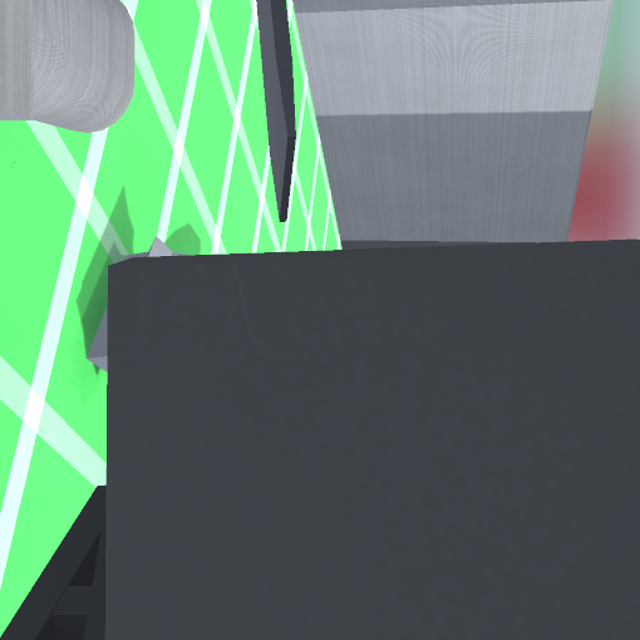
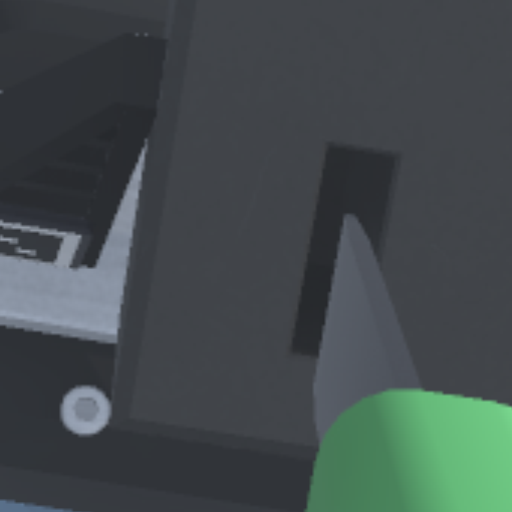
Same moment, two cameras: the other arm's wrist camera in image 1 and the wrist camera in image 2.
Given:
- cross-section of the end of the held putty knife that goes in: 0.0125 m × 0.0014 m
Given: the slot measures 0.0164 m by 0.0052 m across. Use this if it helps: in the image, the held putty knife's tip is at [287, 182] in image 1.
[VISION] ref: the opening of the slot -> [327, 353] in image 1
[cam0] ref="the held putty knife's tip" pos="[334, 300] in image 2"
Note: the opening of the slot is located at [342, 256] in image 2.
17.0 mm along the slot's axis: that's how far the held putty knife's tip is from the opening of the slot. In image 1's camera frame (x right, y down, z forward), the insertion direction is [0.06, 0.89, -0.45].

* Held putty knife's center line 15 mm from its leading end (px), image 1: [274, 51]
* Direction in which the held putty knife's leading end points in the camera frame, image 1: [0.06, 0.89, -0.45]
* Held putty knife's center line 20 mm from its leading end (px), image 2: [354, 380]
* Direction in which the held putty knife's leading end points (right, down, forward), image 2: [0.01, -0.28, 0.96]
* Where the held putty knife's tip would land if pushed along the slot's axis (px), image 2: [319, 246]
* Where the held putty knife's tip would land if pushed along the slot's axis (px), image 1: [303, 357]
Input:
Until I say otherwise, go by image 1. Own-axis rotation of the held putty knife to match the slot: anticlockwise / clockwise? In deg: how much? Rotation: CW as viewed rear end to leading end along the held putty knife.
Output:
0 degrees
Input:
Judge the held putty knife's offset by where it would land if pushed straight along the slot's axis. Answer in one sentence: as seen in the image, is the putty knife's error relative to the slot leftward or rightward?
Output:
Its error is leftward.
